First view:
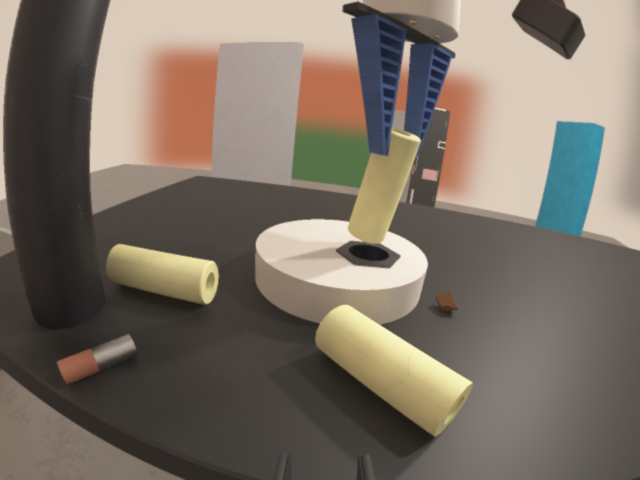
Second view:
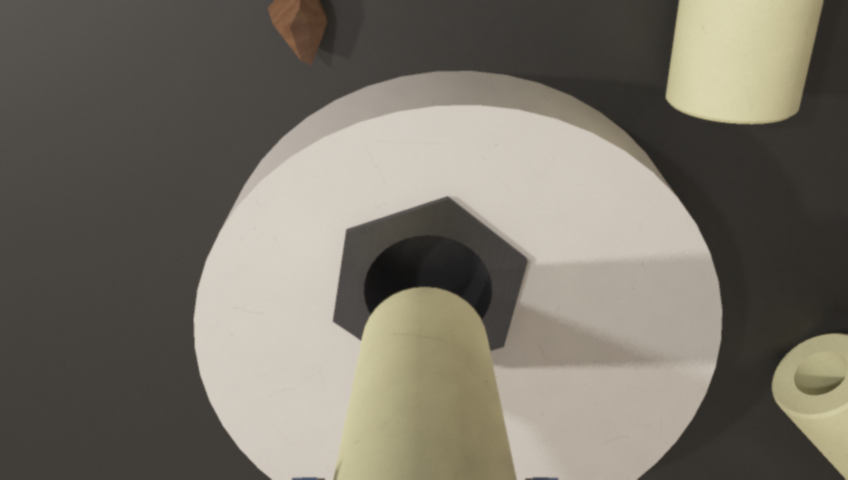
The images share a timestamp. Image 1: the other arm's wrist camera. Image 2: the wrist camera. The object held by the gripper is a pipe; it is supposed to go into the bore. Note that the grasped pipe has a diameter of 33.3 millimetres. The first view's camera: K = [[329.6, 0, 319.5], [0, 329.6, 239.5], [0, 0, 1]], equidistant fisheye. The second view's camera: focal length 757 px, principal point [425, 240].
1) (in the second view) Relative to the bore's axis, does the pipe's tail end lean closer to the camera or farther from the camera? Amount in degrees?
Closer, 13°

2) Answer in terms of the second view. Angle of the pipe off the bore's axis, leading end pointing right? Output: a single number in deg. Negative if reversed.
0

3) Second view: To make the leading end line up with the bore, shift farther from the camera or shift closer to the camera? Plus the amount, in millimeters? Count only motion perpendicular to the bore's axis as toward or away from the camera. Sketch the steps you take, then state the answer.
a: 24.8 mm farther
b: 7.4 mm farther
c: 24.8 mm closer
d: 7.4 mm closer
The second view: leading end at [424, 347], bore at [428, 292]
The first view: leading end at [366, 232], bore at [369, 252]
Let g be the gap along the axis, d the offset away from the second view's camera, and s the offset to the right in the second view
s ≈ -0.9 mm
In the second view it looks 14.4 mm out along the axis: 0.53 g + 0.85 d = 14.4
In the first view it looks 16.2 mm out along the axis: 0.93 g + 0.23 d - 0.29 s = 16.2
Solving: g = 15.3 mm, d = 7.4 mm
Answer: d
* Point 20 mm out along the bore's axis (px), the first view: [372, 230]
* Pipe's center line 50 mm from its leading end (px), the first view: [384, 180]
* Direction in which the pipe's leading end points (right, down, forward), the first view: [-0.24, 0.83, 0.50]
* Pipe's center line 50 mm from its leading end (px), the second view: [424, 445]
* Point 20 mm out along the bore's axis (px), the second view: [428, 333]
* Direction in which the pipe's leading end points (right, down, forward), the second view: [0.00, -0.26, 0.97]
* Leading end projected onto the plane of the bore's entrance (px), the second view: [424, 314]
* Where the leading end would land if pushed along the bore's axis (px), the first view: [363, 249]
